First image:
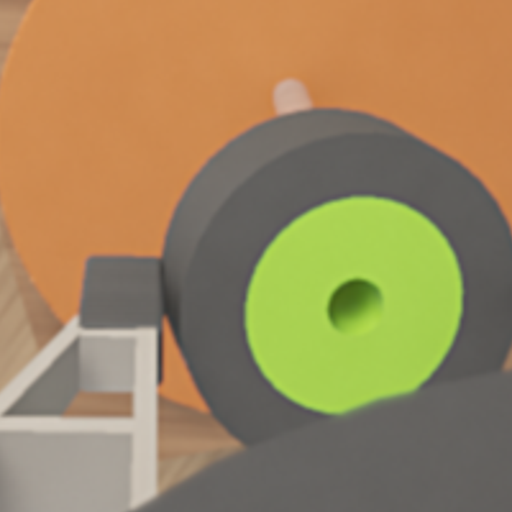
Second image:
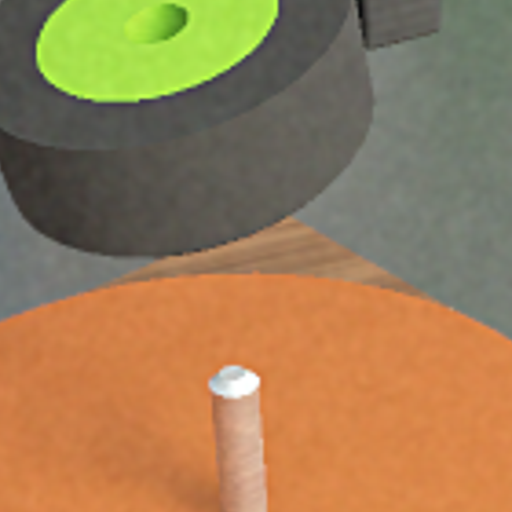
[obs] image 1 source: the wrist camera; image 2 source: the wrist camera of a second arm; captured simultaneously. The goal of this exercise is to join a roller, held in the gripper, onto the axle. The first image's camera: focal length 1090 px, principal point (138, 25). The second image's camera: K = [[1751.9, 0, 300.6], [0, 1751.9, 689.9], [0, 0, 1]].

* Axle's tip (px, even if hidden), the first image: (302, 136)
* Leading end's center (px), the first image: (316, 263)
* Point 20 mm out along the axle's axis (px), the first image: (316, 186)
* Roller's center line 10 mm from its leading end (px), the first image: (343, 293)
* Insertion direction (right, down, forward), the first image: [0.05, -0.23, 0.97]
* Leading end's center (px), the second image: (190, 137)
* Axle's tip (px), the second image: (232, 373)
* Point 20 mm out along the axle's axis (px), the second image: (219, 219)
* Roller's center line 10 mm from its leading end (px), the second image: (167, 59)
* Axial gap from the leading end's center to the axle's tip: 26 mm
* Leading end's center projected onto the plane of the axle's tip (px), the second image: (209, 338)
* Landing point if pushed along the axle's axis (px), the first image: (298, 189)
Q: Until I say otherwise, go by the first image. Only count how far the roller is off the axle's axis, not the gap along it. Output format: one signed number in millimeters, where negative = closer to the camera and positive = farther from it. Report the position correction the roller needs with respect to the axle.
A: -8
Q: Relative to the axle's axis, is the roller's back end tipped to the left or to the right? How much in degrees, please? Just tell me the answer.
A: Right, 13°
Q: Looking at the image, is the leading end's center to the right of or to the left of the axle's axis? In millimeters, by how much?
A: Left, 3 mm
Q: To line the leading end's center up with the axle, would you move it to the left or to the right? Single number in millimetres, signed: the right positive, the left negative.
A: 3
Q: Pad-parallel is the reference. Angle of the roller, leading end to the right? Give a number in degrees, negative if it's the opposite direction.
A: -10
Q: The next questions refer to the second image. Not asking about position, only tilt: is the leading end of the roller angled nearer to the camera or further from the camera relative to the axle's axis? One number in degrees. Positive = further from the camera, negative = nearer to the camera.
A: 9
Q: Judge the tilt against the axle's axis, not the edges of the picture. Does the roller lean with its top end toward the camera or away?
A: toward
